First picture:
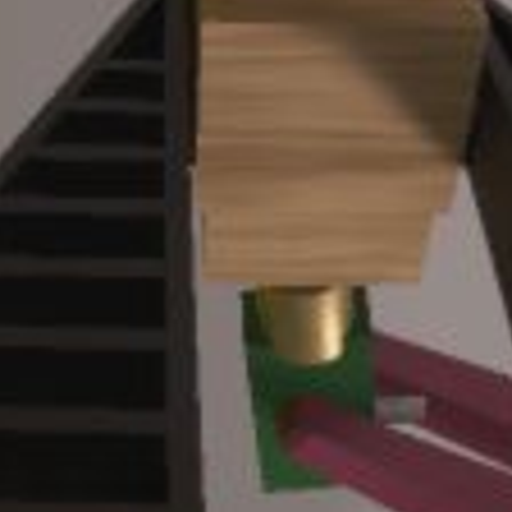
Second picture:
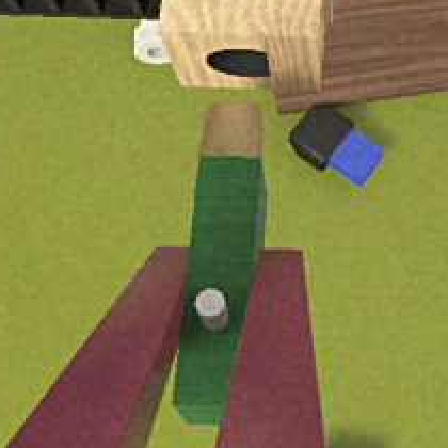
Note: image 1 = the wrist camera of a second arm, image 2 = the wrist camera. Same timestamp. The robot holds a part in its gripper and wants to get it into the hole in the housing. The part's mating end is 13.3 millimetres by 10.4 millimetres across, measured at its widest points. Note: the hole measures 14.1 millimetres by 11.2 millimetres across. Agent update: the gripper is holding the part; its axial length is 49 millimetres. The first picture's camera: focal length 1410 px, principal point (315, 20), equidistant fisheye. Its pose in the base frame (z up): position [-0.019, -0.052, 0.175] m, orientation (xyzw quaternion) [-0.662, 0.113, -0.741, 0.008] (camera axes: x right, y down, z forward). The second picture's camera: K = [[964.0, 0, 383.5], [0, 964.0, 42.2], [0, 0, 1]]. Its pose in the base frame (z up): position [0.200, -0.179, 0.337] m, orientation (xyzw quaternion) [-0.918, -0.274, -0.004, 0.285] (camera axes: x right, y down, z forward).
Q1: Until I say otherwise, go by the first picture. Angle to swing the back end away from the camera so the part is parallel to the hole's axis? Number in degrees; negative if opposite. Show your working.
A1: Tip at (301, 259)
30 mm back along its center line: (311, 392)
If it were straight, that would be at (285, 395)
The difference has a component of 5.4 px away from the camera
At about 5.34 px/mm, that's 5.4 / 5.34 = 1.0 mm
Its back end leans asin(1.0 / 30) = 2° that way, so its tip points toward the camera
So: -2
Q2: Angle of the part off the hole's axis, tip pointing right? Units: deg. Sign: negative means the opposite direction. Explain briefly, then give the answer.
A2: Tip at (301, 259)
30 mm back along its center line: (311, 392)
If it were straight, that would be at (285, 395)
The difference has a component of 25.3 px right
At about 6.74 px/mm, that's 25.3 / 6.74 = 3.8 mm
Its back end leans asin(3.8 / 30) = 7° that way, so its tip points left
So: -7
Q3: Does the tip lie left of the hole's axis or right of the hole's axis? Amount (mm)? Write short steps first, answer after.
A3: Tip at (301, 259), hole at (305, 207)
Gap along the axis ≈ 10.0 mm
Pushed straight in, it lands at (307, 207)
Its miss has a component of 2.9 px right
Scale that way ≈ 7.8 px/mm
Offset = 2.9 / 7.8 = 0.4 mm
So: 0.4 mm right
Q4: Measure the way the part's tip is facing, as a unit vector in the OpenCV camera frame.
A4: [-0.04, -0.77, -0.63]
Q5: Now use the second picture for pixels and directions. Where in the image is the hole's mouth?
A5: (245, 63)
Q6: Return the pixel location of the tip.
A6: (240, 116)
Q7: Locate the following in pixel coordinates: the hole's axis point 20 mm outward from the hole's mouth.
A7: (235, 172)
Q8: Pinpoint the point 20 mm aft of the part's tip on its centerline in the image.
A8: (230, 226)
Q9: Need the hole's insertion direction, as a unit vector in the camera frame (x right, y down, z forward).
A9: [0.03, -0.92, 0.38]
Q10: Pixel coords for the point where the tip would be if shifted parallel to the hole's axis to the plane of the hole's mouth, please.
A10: (245, 62)
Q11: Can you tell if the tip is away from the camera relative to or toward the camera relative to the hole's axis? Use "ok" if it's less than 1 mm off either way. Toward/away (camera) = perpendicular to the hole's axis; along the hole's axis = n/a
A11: ok
